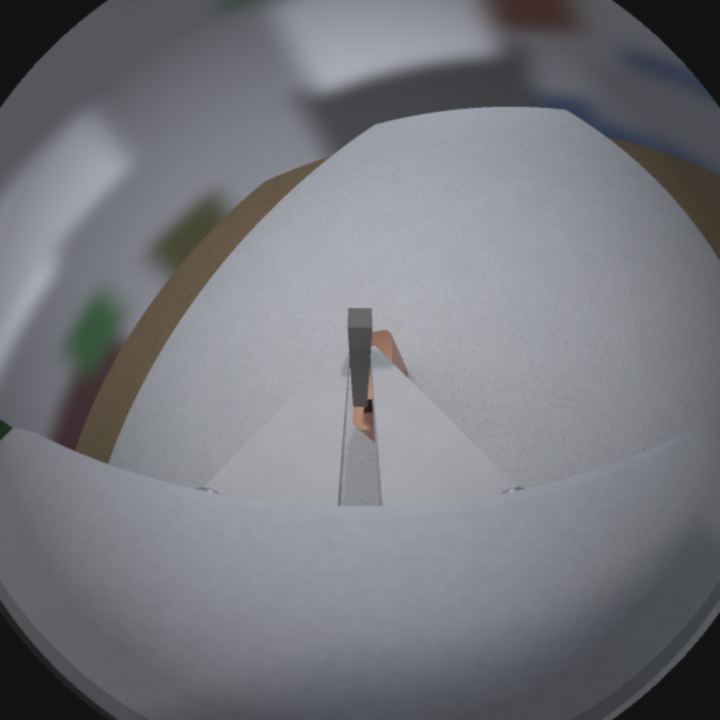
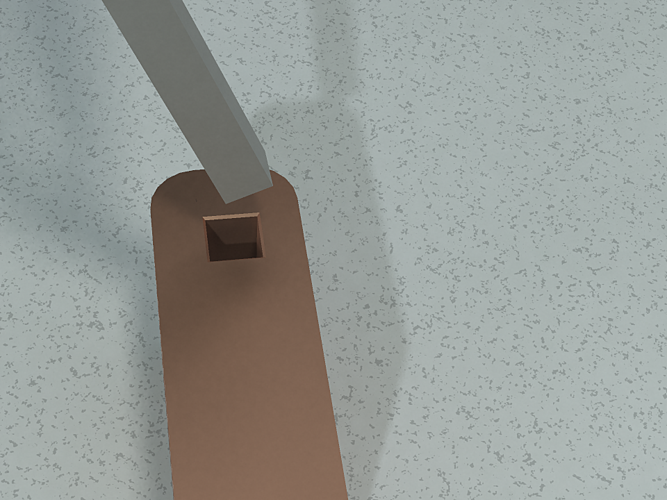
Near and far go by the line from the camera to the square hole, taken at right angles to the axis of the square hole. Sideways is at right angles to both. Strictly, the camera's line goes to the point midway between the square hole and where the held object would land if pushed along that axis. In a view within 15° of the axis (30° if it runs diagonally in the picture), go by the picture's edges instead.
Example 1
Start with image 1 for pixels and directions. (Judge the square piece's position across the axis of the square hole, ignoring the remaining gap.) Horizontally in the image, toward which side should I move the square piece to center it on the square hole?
The right.

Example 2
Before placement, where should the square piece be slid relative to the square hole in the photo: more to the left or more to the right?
It should be slid more to the right.

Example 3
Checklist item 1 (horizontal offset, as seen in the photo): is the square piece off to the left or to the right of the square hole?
Left

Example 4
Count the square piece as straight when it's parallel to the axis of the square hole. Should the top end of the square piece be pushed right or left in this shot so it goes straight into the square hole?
Left.

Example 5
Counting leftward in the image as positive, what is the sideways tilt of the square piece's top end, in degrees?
-14°

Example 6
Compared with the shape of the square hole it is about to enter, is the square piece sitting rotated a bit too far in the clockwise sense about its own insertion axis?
No

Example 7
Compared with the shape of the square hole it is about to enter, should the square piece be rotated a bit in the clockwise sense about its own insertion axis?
Yes

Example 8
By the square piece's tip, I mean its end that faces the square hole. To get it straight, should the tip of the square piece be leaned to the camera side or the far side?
Lean it 17° to the camera side.

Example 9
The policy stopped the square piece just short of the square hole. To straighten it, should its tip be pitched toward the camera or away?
Its tip should be pitched toward the camera.
